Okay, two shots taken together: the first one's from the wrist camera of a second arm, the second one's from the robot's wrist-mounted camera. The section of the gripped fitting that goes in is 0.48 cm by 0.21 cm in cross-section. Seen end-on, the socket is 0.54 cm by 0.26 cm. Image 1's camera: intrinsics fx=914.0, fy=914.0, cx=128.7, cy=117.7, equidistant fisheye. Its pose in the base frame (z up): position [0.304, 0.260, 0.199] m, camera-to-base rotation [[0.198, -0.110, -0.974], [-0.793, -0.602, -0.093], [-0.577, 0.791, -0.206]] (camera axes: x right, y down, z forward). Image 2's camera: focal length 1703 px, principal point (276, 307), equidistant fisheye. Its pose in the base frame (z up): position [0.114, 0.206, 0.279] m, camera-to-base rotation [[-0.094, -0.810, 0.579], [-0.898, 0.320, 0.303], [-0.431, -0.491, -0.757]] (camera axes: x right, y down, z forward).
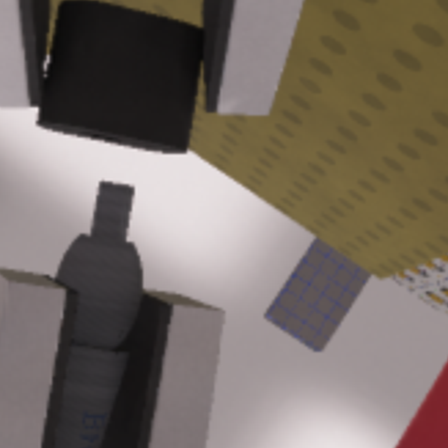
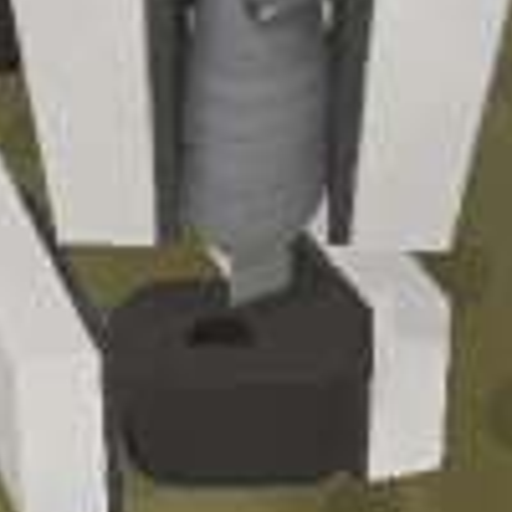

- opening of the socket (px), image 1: (102, 137)
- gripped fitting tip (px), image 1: (116, 183)
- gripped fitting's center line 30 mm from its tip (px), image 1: (77, 413)
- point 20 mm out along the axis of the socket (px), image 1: (75, 292)
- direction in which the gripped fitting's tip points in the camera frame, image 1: [0.17, -0.98, 0.13]
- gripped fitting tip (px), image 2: (255, 286)
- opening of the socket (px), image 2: (221, 331)
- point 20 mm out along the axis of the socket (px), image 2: (216, 166)
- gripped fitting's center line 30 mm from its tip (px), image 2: (258, 4)
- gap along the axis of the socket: 0.0054 m
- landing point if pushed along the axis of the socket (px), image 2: (255, 327)
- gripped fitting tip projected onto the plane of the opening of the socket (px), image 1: (123, 141)
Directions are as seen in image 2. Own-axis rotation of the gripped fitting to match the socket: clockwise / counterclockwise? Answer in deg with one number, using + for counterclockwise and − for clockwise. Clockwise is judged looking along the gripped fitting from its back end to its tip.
-24.3
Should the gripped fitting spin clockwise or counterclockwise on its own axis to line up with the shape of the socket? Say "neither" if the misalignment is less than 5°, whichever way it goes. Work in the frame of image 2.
clockwise
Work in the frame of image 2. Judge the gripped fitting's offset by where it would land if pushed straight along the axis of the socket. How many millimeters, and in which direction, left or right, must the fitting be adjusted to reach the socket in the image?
2.7 mm, left
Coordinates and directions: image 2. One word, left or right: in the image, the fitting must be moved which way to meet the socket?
left
